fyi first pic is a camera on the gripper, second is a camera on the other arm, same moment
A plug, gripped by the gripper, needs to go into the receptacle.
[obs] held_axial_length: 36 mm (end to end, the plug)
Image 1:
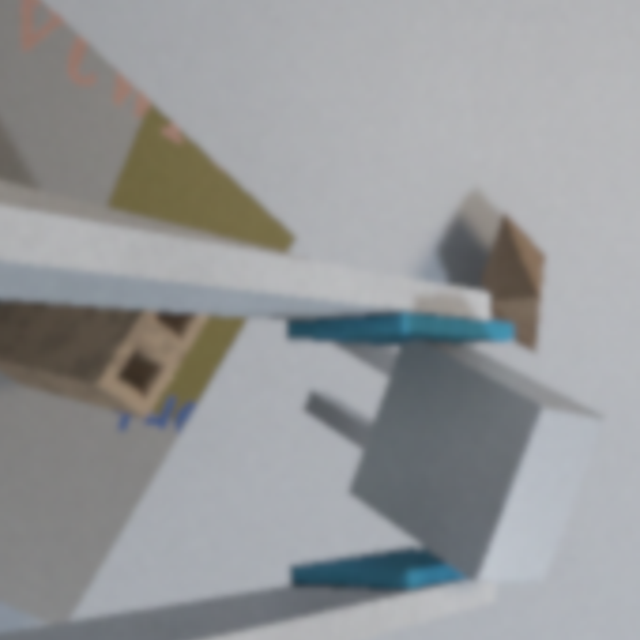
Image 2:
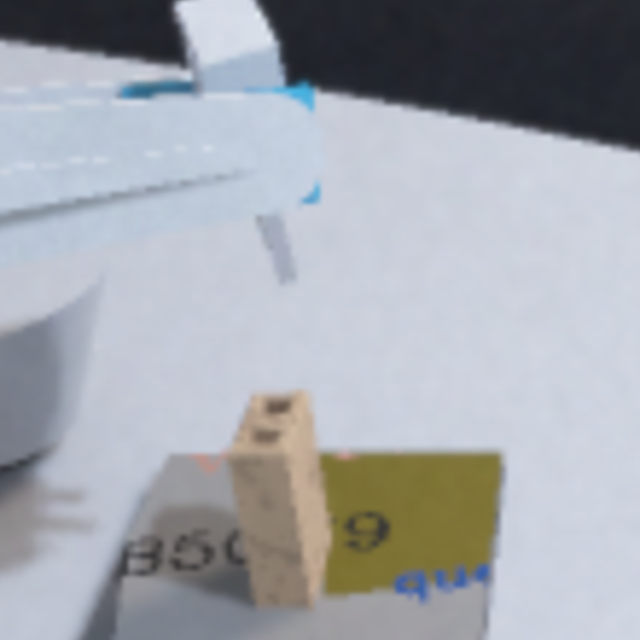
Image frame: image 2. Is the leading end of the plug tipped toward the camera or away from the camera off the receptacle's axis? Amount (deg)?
away, 13°

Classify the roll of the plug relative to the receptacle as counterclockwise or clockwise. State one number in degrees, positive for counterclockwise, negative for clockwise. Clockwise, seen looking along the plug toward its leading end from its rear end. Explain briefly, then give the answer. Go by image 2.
Across its leading end, its midline runs from (270, 262) to (288, 257)
Matched to the receptacle, that would run from (270, 260) to (288, 259)
So it's rolled about 23° counterclockwise
Answer: 23

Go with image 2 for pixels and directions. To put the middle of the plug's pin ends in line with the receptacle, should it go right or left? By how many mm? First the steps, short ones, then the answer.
Leading end at (279, 259), receptacle at (268, 420)
Gap along the axis ≈ 23.0 mm
Pushed straight in, it lands at (301, 409)
Its miss has a component of 34.2 px right
Scale that way ≈ 7.25 px/mm
Offset = 34.2 / 7.25 = 4.7 mm
Answer: left, 4.7 mm

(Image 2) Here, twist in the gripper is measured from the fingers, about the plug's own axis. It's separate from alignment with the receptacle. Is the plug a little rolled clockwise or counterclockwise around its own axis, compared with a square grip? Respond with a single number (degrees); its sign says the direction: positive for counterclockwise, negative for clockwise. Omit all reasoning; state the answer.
-9

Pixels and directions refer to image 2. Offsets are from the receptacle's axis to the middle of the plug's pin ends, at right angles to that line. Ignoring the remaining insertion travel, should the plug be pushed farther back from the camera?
No.

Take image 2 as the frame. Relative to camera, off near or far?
Far

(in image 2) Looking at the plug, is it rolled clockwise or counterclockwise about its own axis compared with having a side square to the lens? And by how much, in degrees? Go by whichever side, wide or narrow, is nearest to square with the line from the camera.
Unclear from this view: probably between 10° clockwise and 24° counterclockwise. I'd look again from closer, or from another side.

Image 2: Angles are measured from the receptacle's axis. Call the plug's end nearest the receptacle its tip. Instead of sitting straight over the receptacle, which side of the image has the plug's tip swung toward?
Right

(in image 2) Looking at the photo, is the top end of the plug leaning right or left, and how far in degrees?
Left, 4°
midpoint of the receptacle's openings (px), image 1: (159, 341)
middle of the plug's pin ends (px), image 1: (327, 367)
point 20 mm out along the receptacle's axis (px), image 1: (272, 366)
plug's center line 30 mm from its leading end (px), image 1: (501, 473)
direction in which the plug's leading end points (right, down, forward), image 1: [-0.70, -0.34, 0.63]
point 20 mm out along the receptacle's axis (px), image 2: (247, 290)
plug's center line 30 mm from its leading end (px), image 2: (232, 64)
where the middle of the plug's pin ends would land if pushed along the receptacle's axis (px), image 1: (195, 339)

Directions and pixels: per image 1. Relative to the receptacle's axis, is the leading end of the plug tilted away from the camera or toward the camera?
away

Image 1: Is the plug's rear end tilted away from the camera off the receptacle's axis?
no
